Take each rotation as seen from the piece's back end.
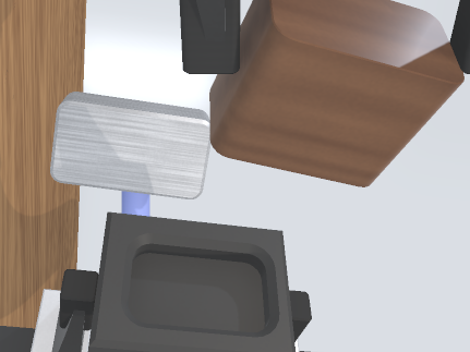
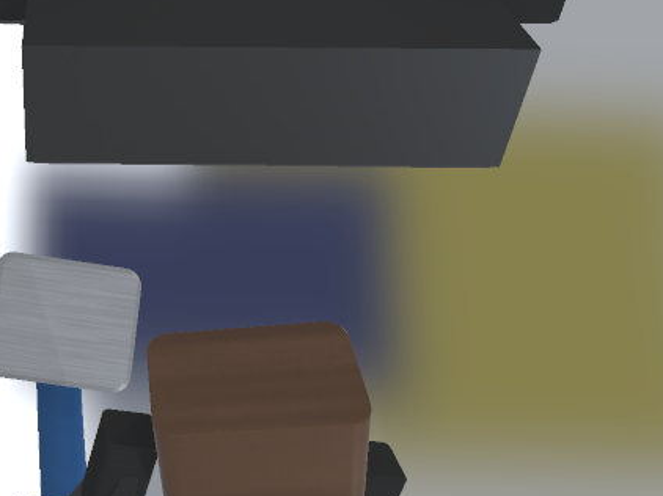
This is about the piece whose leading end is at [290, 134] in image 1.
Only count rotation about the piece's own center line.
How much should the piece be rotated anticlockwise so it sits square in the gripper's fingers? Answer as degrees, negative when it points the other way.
-2

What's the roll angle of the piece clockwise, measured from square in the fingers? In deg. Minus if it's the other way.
-2
